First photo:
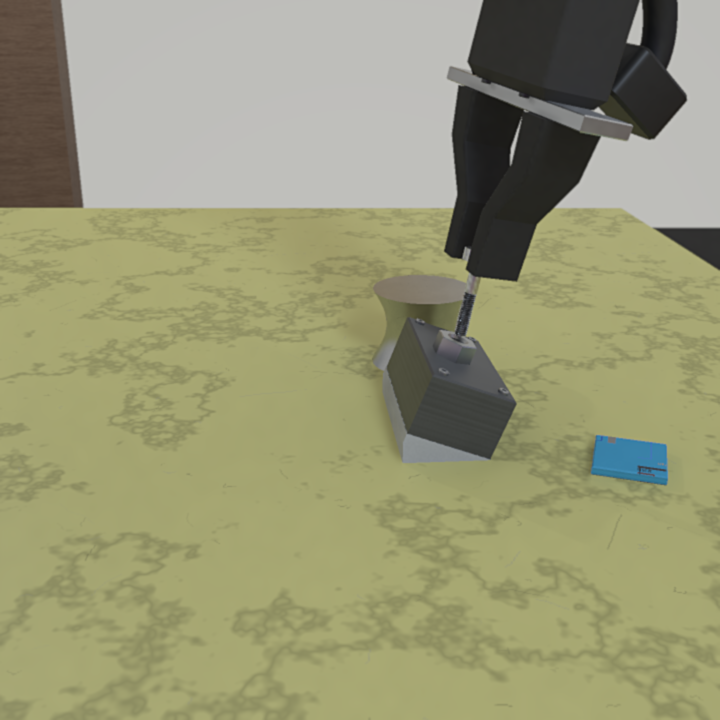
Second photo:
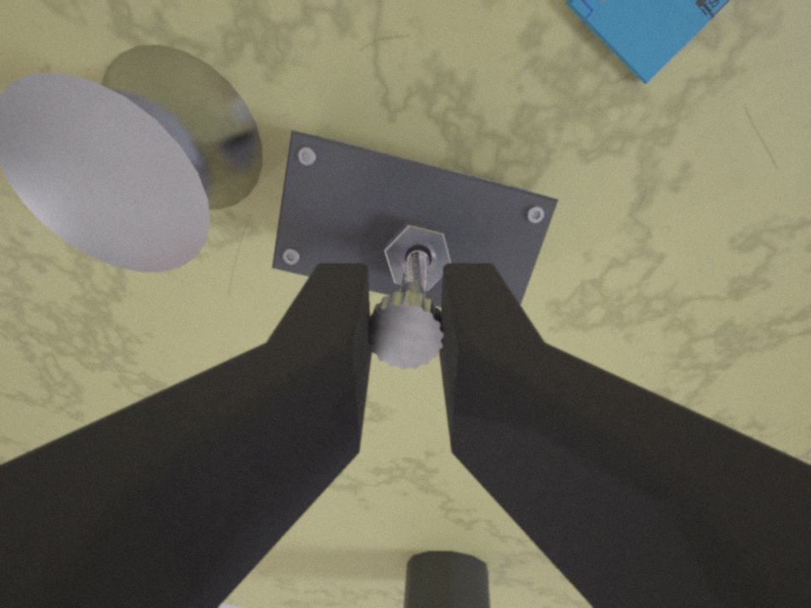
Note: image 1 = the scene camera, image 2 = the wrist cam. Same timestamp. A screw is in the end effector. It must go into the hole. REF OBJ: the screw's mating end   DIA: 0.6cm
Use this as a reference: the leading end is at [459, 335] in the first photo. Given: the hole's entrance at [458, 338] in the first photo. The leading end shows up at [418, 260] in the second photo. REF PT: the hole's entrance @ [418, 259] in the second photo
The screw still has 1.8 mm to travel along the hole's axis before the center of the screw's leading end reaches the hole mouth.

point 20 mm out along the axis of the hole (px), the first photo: [475, 298]
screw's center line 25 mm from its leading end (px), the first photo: [473, 281]
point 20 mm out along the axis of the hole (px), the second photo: [420, 279]
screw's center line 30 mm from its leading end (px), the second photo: [408, 313]
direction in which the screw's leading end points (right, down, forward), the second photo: [0.09, -0.46, 0.89]
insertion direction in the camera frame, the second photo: [0.00, -0.33, 0.94]
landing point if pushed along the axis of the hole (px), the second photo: [417, 258]
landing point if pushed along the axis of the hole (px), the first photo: [458, 338]
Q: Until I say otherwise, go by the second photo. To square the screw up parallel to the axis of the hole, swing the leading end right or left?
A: left
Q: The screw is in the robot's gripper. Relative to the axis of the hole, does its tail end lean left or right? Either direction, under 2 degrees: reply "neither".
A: left
